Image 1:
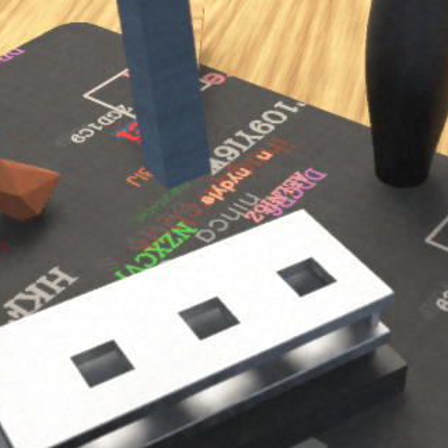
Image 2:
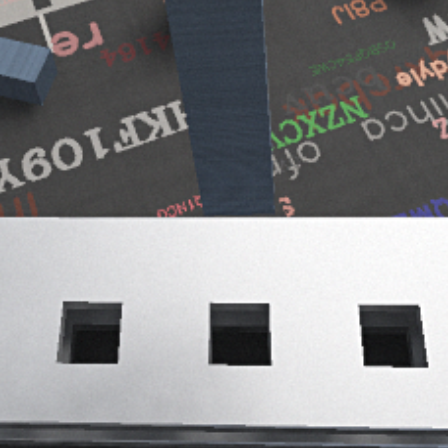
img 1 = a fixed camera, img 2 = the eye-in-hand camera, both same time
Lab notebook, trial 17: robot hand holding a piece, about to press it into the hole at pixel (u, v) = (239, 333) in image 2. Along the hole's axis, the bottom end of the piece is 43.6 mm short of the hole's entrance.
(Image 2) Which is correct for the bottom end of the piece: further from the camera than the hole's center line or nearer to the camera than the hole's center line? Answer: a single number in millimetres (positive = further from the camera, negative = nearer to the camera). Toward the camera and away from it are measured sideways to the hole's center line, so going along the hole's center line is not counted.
16
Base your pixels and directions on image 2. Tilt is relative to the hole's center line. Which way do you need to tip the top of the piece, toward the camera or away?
toward
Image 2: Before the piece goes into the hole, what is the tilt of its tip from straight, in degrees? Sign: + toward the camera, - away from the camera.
+4°
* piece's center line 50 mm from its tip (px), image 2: (219, 18)
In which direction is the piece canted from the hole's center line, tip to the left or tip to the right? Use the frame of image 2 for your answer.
right
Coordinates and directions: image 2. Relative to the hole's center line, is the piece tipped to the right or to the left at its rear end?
left
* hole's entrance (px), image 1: (208, 317)
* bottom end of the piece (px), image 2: (238, 184)
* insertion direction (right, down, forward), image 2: [0.05, 0.62, 0.78]
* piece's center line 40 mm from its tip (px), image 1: (158, 41)
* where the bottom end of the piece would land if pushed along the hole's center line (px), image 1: (183, 287)
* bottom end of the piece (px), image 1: (177, 170)
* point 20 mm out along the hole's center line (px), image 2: (239, 302)
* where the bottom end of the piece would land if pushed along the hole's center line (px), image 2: (239, 267)
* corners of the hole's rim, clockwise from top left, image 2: (209, 302), (269, 303), (271, 365), (208, 365)
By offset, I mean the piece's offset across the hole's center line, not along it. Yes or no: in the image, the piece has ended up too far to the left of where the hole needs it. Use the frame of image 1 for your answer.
Yes
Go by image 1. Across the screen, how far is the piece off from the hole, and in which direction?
7 mm to the left
